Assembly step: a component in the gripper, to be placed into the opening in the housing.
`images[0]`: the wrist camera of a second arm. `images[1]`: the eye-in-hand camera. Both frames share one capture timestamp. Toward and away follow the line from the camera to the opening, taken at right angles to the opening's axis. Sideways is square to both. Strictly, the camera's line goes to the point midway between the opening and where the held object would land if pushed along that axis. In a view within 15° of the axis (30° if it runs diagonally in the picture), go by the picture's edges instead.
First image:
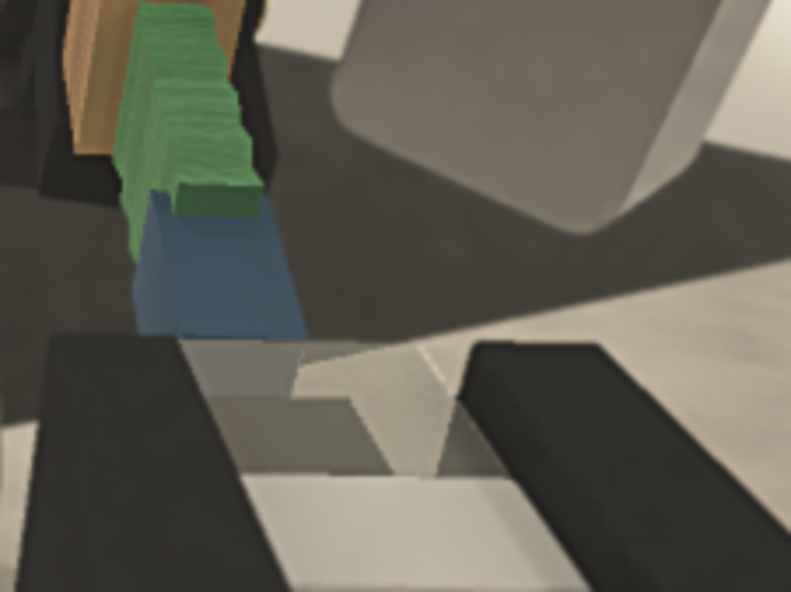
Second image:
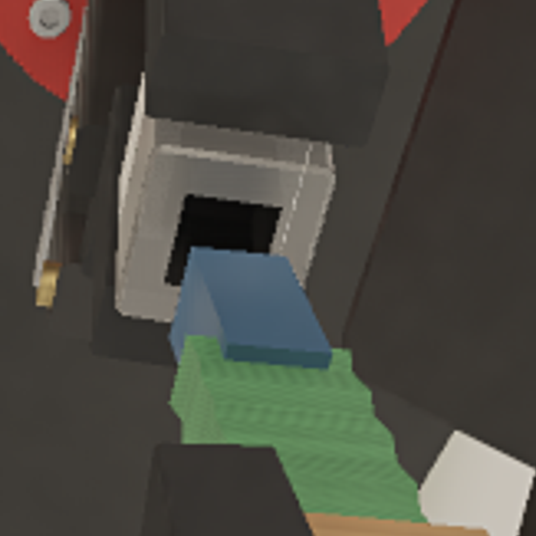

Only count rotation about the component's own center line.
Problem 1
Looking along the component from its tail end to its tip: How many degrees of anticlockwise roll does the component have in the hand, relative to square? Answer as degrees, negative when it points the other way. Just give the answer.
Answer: -4
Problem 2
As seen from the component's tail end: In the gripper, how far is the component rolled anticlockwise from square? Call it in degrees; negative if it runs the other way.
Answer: -4
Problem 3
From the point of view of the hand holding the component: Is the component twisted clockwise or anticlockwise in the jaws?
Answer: Clockwise
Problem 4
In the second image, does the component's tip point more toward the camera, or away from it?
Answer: Away
